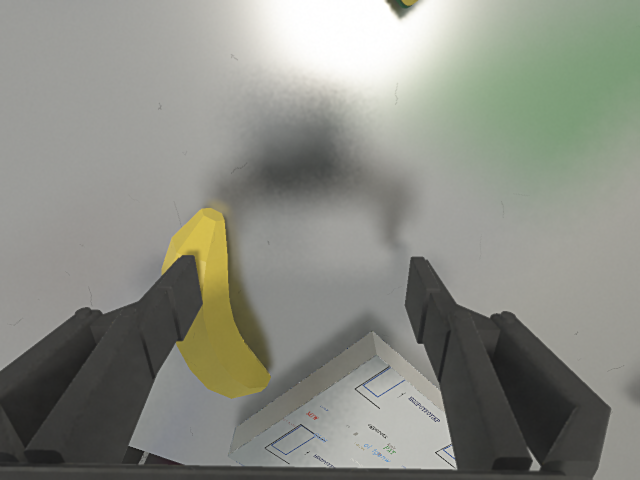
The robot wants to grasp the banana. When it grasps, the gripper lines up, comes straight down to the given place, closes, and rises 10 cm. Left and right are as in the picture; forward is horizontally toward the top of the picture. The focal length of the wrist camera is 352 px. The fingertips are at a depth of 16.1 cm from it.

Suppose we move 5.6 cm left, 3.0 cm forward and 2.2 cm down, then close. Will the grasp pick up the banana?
No

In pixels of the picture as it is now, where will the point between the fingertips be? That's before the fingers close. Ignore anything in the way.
(187, 202)

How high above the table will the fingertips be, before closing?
0.9 cm

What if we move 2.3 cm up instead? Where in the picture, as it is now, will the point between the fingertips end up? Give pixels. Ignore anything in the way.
(299, 312)
